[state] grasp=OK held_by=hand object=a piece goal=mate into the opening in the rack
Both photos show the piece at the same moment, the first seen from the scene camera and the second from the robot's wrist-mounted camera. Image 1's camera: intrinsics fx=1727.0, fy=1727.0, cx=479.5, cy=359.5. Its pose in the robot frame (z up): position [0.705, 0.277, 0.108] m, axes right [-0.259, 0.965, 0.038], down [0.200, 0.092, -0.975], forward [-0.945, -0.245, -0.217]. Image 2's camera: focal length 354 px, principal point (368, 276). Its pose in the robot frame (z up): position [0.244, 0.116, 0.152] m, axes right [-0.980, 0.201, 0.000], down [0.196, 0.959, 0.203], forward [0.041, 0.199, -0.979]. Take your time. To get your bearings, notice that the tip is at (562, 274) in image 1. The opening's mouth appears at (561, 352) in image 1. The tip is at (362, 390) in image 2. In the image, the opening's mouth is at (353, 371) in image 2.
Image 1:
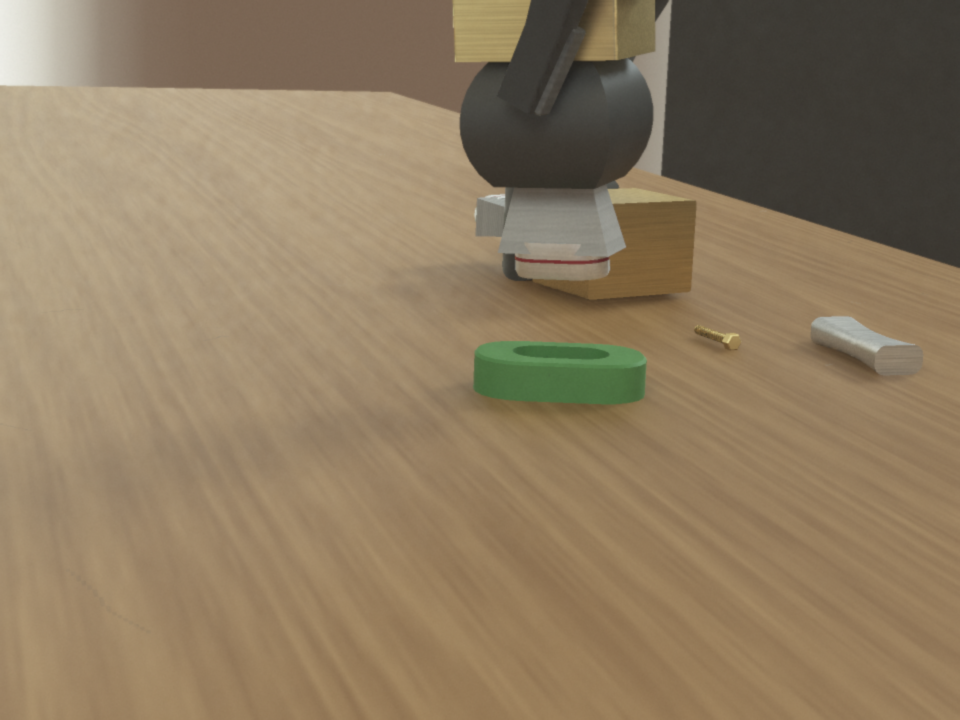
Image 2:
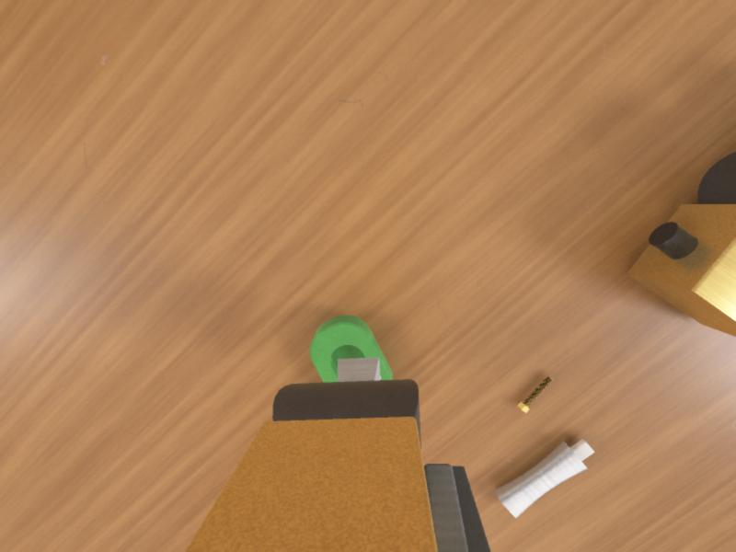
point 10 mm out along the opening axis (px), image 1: (562, 315)
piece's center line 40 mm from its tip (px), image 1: (558, 124)
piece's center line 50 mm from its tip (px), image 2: (348, 488)
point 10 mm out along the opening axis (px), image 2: (352, 383)
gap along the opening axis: 20.2 mm
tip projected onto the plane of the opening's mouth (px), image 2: (362, 366)
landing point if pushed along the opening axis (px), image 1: (559, 348)

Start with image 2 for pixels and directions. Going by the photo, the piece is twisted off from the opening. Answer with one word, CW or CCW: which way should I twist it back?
CCW

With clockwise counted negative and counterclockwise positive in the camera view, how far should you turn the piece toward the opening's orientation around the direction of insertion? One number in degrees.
+22.3°

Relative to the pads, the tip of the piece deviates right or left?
right

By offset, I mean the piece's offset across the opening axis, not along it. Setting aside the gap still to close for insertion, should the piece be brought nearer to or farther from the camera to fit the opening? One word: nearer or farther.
farther

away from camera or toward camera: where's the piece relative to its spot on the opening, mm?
toward camera, 2.7 mm

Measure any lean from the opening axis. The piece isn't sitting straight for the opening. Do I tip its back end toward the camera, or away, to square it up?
Away

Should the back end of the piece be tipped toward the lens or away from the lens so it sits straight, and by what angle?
Away from the lens, 3.4°

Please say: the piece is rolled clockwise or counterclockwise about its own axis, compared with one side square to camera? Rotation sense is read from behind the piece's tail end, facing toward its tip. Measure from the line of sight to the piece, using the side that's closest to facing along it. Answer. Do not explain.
counterclockwise

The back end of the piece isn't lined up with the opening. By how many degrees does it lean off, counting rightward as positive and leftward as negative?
-2.9°

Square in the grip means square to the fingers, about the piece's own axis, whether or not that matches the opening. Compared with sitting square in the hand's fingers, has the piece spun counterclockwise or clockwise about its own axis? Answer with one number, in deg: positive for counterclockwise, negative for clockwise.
3.6

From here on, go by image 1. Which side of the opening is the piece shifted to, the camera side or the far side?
The far side, 4.8 mm.

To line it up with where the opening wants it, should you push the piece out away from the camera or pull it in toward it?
Pull in

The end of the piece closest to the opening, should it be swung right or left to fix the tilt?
It should be swung left.

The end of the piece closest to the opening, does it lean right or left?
It leans right.
